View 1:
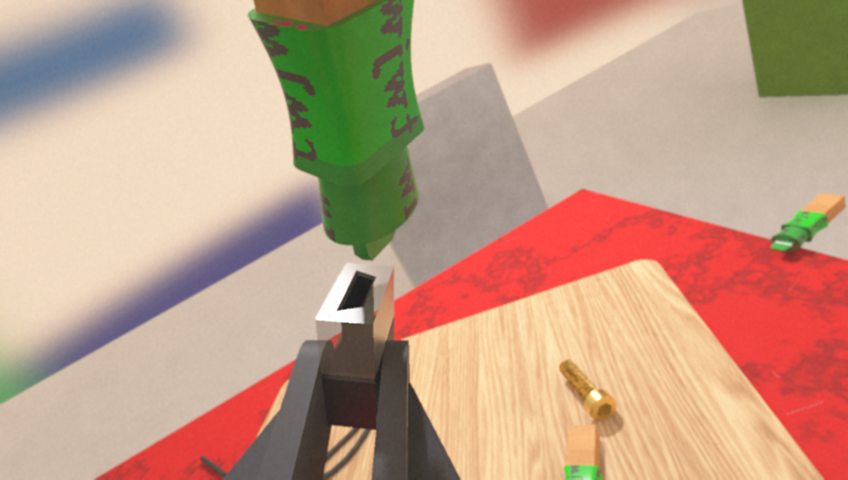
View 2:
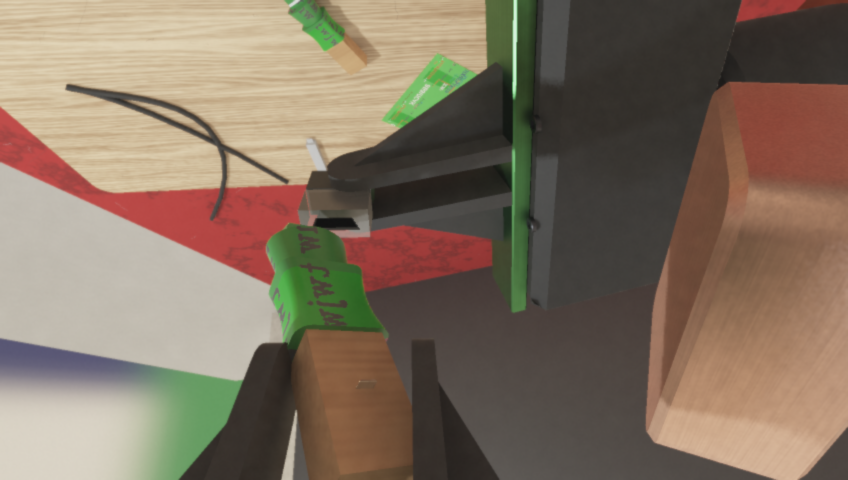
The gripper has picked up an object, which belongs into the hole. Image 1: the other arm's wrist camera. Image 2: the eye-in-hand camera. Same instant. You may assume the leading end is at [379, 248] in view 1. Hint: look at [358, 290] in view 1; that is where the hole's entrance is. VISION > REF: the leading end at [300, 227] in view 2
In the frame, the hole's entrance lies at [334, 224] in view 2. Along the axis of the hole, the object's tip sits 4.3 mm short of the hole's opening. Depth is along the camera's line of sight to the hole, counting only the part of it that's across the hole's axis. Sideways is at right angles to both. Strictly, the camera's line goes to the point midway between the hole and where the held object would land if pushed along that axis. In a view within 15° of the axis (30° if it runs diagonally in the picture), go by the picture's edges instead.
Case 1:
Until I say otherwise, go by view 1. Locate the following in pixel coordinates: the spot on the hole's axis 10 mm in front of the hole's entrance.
[356, 238]

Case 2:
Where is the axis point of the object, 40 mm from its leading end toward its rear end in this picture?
[341, 26]

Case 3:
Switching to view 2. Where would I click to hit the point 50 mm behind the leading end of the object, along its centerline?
[344, 377]

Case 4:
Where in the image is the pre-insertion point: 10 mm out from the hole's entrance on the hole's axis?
[329, 245]

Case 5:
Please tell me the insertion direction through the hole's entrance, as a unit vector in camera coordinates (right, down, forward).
[-0.03, -0.59, 0.80]

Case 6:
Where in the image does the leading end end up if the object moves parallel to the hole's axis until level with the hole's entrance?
[303, 218]

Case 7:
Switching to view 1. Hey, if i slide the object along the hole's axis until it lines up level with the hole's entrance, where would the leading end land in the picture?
[379, 268]

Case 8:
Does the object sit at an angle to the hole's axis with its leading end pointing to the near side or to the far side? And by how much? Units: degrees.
far side, 19°

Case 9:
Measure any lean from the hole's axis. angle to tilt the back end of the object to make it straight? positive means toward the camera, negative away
-19°

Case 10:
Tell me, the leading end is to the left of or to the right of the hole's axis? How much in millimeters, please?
right, 4.0 mm

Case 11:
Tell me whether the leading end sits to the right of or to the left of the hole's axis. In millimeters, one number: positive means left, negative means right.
-4.0

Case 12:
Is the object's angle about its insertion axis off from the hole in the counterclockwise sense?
No.

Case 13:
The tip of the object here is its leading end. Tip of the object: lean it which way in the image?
Left

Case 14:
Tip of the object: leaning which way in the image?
Right

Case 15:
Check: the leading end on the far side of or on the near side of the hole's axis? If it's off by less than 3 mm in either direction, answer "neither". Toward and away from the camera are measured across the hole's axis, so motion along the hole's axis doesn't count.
far side

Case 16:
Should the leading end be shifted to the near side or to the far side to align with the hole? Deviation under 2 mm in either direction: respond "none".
near side

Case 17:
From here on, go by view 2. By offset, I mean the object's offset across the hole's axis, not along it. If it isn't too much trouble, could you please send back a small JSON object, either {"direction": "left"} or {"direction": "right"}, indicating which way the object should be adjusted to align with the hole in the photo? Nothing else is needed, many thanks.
{"direction": "right"}

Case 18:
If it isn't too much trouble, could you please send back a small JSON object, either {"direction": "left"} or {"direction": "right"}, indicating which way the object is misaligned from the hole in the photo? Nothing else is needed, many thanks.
{"direction": "left"}
